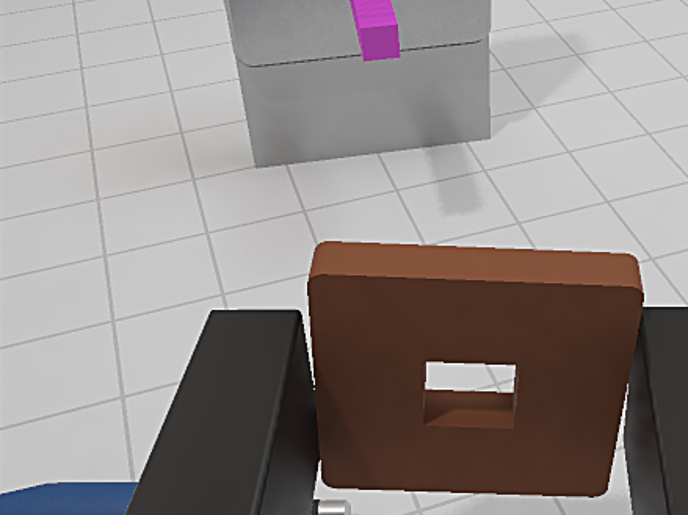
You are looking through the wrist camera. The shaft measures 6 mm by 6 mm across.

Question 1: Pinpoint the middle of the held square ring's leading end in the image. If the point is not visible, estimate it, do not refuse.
(471, 360)
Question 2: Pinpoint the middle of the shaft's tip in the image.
(380, 43)
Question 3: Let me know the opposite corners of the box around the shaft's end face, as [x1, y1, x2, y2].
[360, 24, 400, 61]
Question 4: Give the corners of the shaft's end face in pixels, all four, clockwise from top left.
(360, 28), (397, 24), (400, 57), (363, 61)
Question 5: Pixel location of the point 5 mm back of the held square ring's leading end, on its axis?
(470, 394)
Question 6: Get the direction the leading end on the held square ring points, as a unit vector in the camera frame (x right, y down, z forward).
[0.00, -0.61, 0.79]
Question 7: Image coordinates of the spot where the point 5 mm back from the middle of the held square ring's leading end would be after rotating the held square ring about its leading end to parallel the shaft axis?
(480, 393)
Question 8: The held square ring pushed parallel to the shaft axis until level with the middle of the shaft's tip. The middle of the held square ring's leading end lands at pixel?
(389, 57)
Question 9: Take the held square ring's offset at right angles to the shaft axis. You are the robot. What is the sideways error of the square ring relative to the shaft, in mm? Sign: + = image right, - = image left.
+0.8 mm
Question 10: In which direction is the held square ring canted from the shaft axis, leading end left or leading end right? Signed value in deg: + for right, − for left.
+12
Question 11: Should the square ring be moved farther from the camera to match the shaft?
No
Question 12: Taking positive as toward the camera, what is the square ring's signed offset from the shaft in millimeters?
-2.9 mm
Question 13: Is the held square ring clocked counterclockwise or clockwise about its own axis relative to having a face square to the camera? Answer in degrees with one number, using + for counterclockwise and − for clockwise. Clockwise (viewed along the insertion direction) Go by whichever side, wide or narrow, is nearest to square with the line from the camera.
-1
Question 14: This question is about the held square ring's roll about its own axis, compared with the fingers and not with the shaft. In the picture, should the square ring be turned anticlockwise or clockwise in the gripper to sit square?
anticlockwise
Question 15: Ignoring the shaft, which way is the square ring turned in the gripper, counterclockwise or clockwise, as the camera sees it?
It's turned clockwise in the gripper.
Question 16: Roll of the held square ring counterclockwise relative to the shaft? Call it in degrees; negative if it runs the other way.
-4
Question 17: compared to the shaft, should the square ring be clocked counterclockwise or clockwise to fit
counterclockwise
